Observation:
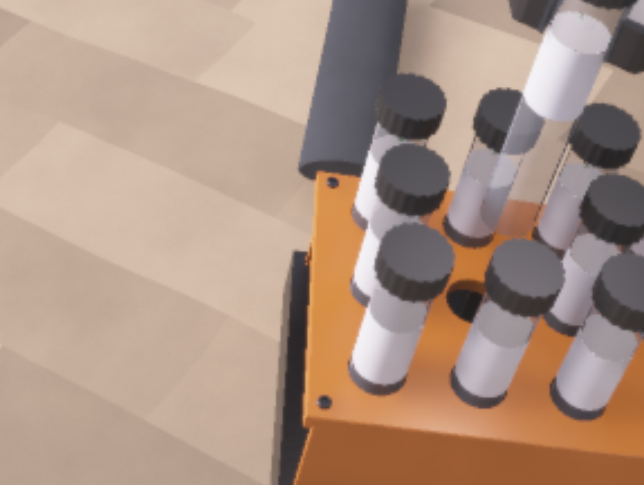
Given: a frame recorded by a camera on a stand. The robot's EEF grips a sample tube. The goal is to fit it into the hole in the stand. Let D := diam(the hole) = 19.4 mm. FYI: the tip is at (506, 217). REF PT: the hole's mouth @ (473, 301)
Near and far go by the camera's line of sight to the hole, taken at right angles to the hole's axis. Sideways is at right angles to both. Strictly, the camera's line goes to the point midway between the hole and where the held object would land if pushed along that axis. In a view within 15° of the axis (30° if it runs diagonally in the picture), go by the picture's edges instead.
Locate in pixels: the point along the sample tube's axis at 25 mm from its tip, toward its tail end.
(527, 164)
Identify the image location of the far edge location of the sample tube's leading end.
(513, 201)
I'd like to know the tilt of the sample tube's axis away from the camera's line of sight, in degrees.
45.3°
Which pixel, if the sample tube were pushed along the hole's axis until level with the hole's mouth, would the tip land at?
(474, 298)
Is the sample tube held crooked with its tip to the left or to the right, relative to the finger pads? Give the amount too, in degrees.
0.0°
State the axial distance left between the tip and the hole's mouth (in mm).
42.3 mm
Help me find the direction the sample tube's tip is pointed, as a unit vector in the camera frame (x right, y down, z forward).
[-0.19, 0.73, 0.66]
